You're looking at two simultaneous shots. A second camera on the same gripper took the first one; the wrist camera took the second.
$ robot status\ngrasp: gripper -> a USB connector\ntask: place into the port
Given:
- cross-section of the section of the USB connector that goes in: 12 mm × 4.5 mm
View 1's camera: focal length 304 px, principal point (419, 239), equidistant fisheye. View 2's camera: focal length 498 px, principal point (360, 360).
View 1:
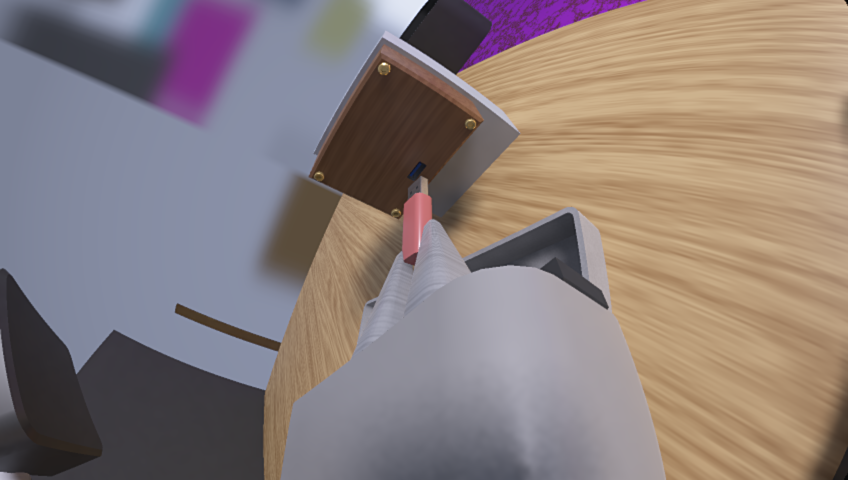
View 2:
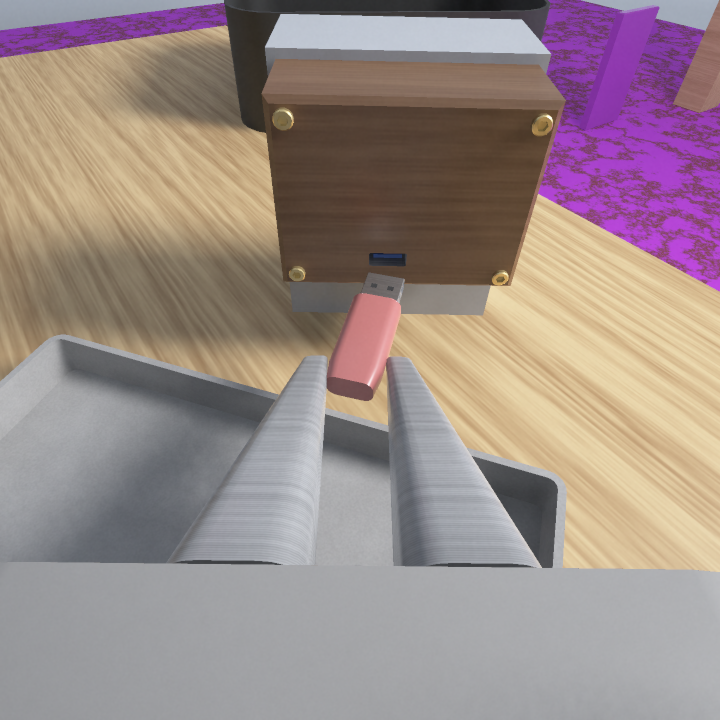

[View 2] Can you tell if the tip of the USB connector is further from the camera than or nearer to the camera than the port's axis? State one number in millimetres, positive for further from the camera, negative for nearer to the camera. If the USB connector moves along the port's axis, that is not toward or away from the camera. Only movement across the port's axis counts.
0.5
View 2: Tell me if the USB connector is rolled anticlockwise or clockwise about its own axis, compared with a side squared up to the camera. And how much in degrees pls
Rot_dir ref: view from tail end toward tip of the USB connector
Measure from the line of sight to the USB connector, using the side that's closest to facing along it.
11° anticlockwise
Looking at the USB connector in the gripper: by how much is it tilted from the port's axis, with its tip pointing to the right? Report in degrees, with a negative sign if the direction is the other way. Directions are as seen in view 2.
15
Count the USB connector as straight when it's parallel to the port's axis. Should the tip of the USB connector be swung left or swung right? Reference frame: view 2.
It should be swung left.
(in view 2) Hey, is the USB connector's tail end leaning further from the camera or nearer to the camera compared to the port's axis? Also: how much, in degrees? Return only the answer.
5° further
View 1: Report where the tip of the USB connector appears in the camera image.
(417, 183)
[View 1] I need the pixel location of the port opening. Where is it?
(416, 171)
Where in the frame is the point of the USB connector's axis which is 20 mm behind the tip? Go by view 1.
(417, 214)
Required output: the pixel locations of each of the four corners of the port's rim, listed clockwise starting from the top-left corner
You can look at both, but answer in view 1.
(419, 160), (427, 165), (414, 181), (406, 177)
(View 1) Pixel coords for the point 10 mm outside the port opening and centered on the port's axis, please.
(417, 181)
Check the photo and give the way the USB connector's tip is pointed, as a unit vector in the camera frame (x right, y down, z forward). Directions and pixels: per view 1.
[0.01, -0.86, 0.50]
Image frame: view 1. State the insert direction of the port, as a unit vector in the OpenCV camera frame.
[-0.05, -0.70, 0.71]
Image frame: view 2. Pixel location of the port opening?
(387, 259)
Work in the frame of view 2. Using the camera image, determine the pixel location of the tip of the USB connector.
(386, 280)
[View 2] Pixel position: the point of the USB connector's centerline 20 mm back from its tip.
(371, 324)
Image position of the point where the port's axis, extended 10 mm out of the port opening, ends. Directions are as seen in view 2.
(388, 277)
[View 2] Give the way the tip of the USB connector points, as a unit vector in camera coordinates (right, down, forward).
[0.26, -0.76, 0.59]
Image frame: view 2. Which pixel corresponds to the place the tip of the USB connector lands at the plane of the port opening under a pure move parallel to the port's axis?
(385, 261)
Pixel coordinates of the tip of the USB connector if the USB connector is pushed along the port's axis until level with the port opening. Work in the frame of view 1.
(416, 172)
